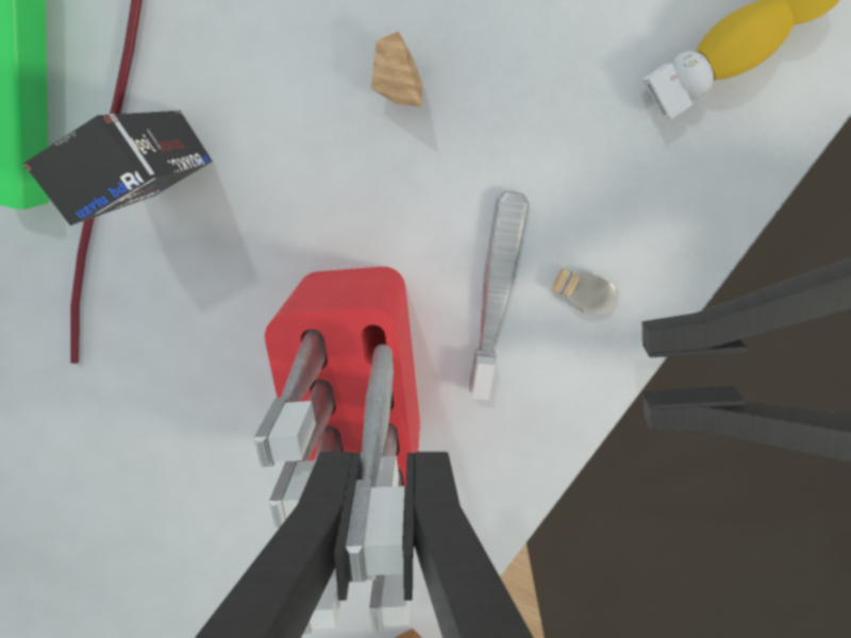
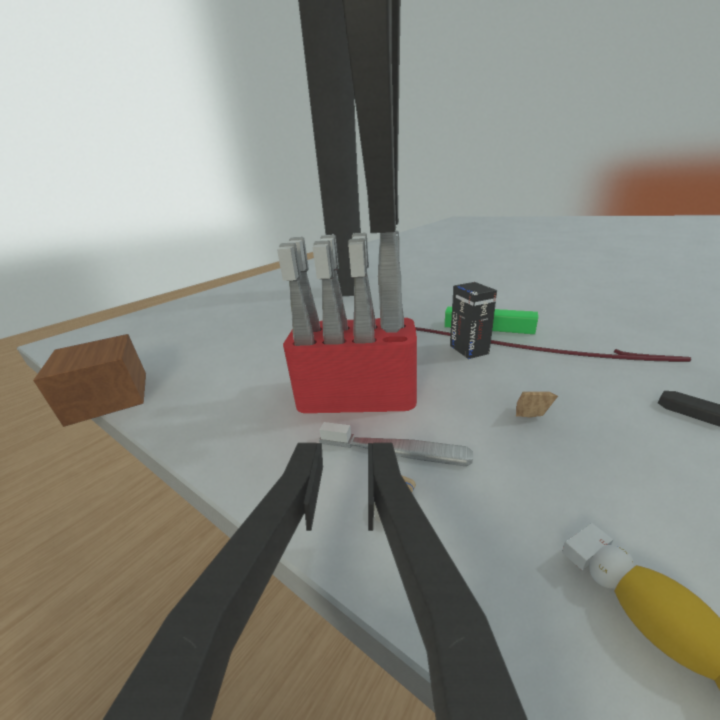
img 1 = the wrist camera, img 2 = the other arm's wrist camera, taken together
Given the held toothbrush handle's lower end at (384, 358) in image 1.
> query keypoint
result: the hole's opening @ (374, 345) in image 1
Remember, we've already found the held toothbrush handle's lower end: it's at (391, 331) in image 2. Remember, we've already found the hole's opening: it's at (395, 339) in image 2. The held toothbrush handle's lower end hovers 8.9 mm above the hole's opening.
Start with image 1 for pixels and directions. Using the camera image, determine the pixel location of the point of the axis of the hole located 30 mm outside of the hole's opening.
(366, 378)
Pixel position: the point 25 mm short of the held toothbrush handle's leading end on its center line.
(380, 388)
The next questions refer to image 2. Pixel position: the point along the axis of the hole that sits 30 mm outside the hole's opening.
(393, 302)
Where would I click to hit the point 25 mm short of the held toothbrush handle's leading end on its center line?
(390, 299)
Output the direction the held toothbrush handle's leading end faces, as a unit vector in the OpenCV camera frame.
[0.08, 0.86, 0.51]
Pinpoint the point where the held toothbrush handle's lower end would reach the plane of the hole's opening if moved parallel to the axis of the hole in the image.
(392, 341)
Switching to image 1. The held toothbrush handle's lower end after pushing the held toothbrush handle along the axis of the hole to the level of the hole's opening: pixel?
(386, 349)
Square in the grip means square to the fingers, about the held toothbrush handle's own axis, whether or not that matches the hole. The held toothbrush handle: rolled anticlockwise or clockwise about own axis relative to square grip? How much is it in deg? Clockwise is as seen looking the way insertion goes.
2.5° anticlockwise
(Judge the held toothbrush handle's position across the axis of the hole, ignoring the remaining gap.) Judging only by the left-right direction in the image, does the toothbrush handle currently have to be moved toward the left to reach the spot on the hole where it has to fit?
Yes
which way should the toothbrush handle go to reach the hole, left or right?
left
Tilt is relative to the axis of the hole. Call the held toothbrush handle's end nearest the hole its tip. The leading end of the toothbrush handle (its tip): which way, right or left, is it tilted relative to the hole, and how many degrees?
Left, 1.8°
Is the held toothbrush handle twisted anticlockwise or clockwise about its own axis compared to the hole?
clockwise
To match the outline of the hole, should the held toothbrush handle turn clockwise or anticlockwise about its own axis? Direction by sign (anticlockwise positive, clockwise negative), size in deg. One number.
2.7
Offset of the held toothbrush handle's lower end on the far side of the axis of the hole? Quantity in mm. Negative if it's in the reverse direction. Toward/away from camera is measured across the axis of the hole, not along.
0.6
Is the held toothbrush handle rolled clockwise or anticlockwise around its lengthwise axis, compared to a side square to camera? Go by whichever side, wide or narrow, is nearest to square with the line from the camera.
anticlockwise
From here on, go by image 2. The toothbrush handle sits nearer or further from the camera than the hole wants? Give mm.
Nearer, 4.8 mm.
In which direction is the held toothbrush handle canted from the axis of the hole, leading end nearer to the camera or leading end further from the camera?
further
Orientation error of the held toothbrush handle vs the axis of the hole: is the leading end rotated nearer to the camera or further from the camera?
further
